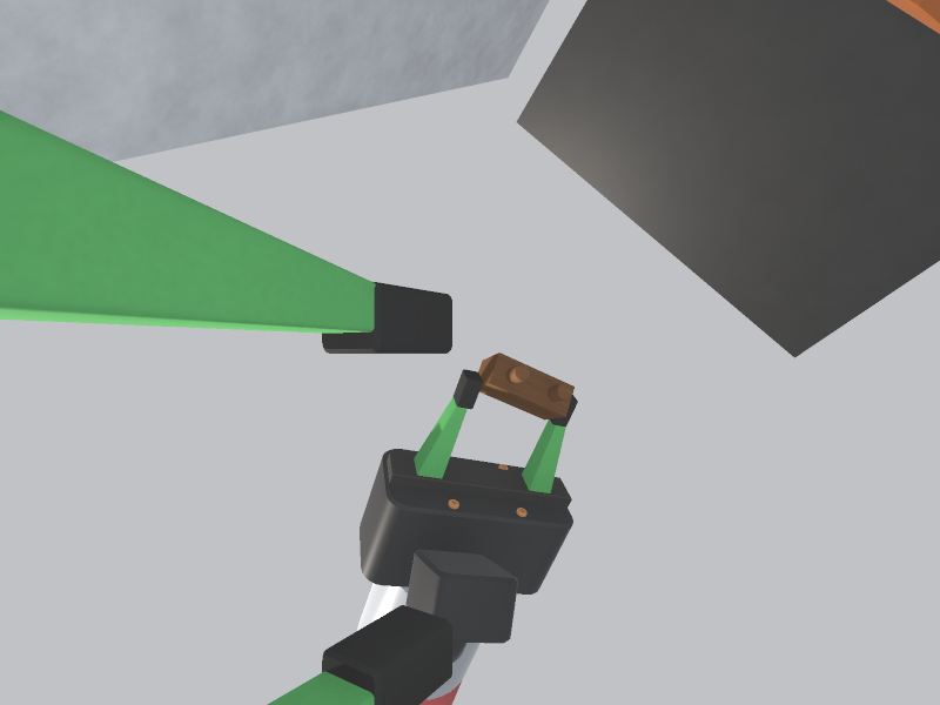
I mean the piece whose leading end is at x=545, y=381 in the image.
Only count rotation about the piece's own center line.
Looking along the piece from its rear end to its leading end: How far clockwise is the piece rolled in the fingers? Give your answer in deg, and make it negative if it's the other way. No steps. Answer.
-12
